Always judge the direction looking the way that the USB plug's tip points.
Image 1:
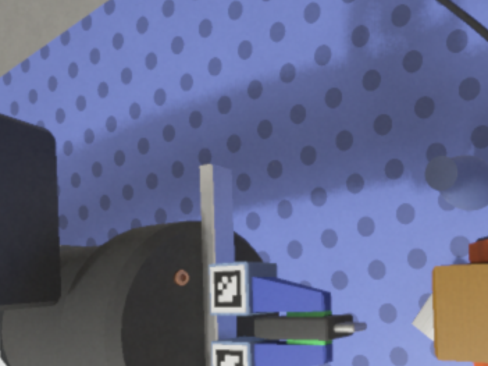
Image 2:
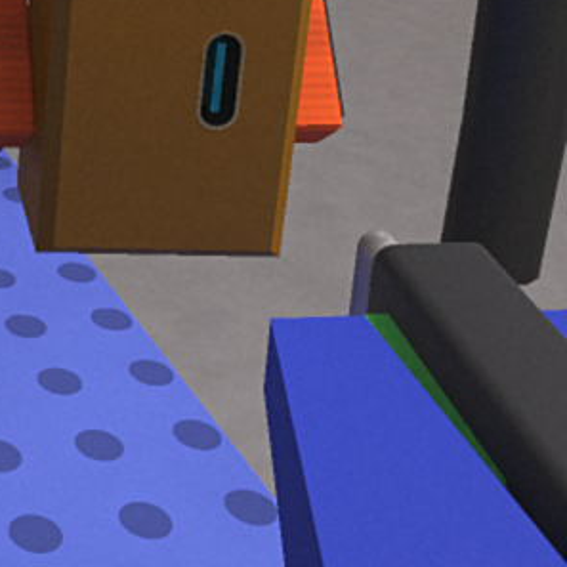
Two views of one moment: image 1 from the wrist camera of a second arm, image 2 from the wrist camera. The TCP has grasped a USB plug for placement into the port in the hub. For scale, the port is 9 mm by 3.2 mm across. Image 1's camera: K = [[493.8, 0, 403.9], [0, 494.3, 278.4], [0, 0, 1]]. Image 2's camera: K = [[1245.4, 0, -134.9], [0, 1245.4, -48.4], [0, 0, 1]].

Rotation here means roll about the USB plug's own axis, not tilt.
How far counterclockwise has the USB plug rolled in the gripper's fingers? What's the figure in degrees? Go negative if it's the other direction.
0
